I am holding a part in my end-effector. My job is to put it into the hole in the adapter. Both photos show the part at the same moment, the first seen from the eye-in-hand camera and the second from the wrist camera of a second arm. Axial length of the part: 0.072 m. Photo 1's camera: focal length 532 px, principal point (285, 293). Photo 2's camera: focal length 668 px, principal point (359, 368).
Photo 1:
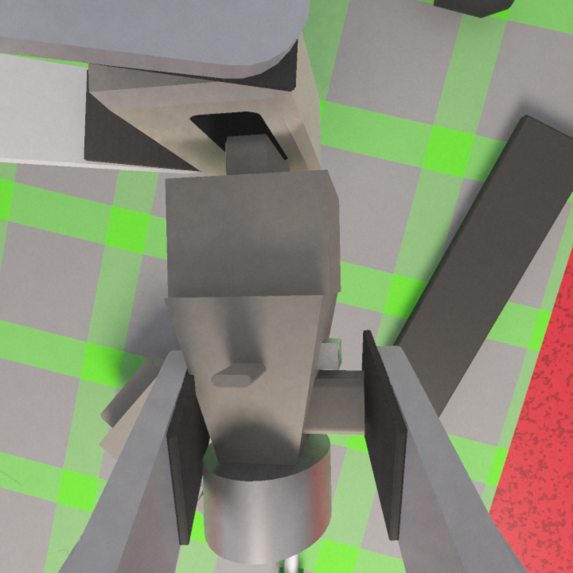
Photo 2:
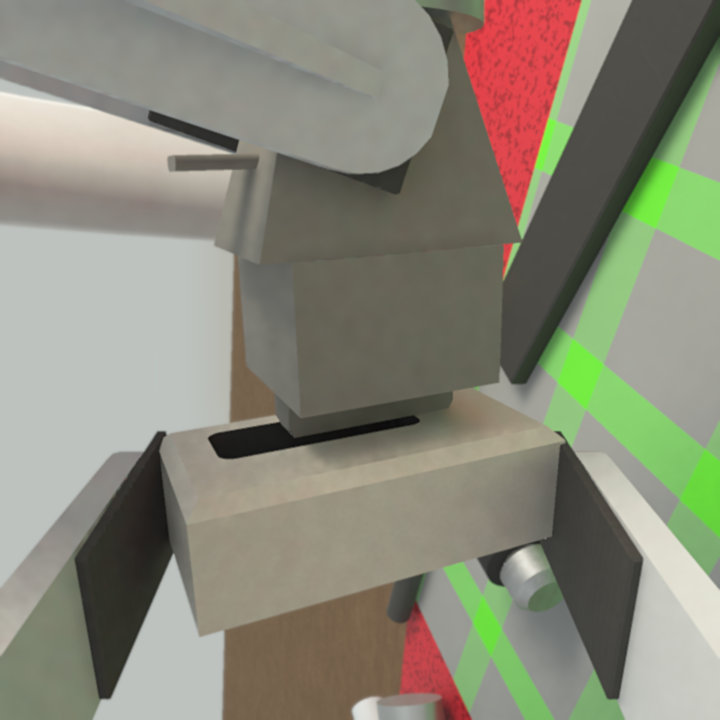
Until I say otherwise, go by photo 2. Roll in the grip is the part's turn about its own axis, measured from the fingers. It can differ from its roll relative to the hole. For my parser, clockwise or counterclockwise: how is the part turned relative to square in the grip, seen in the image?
counterclockwise

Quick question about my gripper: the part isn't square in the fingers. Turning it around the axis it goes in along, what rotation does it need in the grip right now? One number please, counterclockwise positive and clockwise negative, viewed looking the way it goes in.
-9°

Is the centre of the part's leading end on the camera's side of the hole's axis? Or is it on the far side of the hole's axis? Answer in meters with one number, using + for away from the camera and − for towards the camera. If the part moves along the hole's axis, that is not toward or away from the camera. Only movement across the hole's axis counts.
0.0045

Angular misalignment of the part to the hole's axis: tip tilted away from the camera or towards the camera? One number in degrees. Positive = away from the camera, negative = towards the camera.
0
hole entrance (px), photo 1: (245, 141)
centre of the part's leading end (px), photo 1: (262, 154)
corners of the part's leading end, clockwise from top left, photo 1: (227, 136), (265, 134), (290, 168), (259, 169)
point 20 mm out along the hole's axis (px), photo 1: (248, 251)
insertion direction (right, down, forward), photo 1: [-0.02, -1.00, -0.02]
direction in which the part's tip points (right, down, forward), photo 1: [-0.02, -1.00, -0.01]
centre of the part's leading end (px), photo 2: (366, 415)
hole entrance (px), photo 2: (316, 428)
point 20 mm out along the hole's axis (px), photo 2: (310, 304)
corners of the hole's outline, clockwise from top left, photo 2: (205, 434), (393, 401), (425, 422), (220, 461)
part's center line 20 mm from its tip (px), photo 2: (363, 295)
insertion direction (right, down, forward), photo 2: [0.03, 0.96, 0.29]
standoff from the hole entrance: 0.0002 m
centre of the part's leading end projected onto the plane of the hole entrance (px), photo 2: (366, 416)
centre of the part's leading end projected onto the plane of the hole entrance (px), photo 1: (262, 153)
